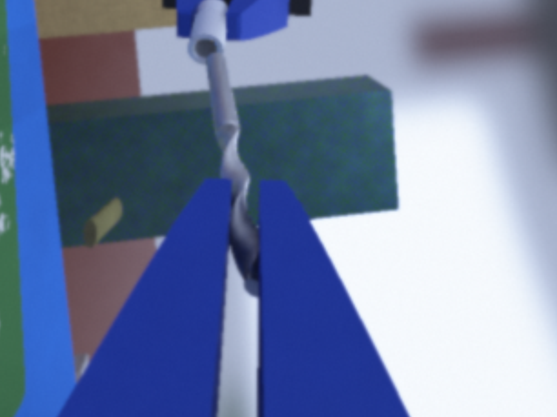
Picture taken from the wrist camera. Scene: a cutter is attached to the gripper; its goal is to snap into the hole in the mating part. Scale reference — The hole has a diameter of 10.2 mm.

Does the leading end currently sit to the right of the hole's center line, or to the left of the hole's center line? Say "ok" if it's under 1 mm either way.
right
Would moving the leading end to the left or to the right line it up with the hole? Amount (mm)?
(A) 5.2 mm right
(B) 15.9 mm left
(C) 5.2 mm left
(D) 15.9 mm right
C
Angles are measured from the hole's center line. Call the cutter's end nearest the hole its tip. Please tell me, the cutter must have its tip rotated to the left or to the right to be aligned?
To the right.
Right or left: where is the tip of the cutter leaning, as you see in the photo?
left
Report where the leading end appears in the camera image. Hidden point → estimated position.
[215, 60]
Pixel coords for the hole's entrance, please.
[205, 49]
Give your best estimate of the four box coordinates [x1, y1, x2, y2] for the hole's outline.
[194, 40, 216, 59]
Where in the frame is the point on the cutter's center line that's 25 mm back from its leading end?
[221, 95]
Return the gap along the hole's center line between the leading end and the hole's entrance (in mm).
8.3
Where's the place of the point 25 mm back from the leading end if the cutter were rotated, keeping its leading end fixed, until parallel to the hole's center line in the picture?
[209, 95]
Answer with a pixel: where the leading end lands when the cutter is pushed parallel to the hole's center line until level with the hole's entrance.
[217, 49]
